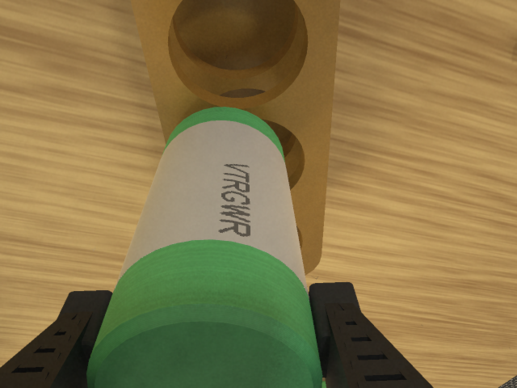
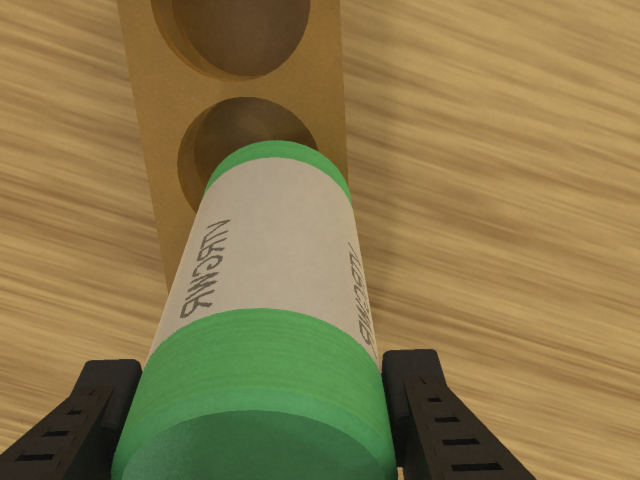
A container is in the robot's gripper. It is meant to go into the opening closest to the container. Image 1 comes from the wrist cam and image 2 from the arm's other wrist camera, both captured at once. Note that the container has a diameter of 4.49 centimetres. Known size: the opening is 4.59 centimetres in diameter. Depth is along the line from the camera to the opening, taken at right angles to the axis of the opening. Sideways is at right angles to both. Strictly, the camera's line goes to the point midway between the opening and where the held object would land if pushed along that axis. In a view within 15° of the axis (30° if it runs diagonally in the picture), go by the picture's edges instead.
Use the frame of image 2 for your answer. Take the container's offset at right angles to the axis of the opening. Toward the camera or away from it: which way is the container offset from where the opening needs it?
Away
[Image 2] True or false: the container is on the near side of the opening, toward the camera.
False
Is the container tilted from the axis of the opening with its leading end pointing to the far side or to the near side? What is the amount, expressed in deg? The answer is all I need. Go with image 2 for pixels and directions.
Near side, 9 degrees
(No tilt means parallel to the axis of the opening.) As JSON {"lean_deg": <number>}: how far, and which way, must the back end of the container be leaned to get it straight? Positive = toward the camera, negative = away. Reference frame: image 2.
{"lean_deg": 9}
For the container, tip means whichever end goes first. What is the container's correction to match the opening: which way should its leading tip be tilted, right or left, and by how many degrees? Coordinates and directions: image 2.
Right, 8 degrees
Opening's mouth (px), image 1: (249, 166)
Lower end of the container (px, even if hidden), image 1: (224, 161)
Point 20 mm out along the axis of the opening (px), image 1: (252, 199)
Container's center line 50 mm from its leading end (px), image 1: (218, 243)
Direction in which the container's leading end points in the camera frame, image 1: [-0.03, -0.52, 0.85]
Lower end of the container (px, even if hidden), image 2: (278, 207)
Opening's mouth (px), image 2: (249, 171)
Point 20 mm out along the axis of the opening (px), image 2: (239, 187)
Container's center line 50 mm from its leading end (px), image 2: (270, 309)
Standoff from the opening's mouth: 8 mm
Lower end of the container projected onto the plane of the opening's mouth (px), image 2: (280, 199)
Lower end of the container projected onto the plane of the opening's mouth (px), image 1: (224, 148)
